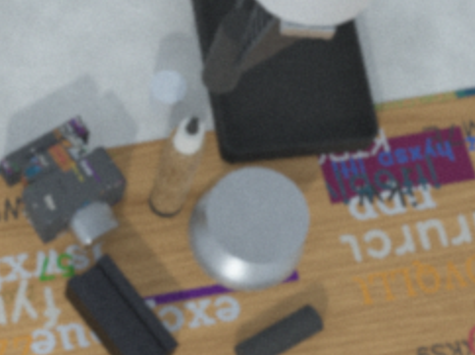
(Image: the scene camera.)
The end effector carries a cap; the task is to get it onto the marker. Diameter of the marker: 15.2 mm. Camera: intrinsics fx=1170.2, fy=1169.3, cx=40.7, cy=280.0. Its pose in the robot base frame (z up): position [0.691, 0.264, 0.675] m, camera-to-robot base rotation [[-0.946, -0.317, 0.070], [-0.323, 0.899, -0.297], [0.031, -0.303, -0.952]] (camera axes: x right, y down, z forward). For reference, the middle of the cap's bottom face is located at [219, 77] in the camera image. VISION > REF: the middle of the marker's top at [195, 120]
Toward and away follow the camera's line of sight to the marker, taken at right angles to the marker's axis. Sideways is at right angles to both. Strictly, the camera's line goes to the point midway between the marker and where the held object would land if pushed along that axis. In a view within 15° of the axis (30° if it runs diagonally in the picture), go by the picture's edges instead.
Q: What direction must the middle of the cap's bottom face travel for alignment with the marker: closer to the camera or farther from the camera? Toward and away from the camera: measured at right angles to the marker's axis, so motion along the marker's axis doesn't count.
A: Closer
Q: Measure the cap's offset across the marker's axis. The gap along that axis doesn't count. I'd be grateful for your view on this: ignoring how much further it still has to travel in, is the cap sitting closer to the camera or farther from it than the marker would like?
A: farther
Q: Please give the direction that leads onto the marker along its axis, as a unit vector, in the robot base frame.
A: [0.00, 0.00, -1.00]
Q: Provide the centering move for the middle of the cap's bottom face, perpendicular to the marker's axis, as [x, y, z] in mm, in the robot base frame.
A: [4.0, 5.1, 0.0]
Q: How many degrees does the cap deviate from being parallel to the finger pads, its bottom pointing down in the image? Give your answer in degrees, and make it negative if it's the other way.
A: 0
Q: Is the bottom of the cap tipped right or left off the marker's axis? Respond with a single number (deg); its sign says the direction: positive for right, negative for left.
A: -2
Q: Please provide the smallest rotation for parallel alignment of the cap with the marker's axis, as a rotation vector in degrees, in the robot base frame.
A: [1, 2, 0]
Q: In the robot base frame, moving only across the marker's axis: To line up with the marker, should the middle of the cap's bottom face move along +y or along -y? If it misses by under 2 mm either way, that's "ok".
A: +y
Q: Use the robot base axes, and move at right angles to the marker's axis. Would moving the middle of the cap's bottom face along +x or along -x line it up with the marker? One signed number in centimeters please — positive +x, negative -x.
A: +0.4
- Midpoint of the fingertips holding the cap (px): [237, 46]
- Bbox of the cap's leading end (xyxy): [200, 60, 237, 94]
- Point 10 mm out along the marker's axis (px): [198, 112]
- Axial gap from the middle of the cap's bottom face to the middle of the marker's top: 4.2 cm
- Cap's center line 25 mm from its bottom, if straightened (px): [228, 52]
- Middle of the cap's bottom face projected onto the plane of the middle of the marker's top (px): [205, 114]
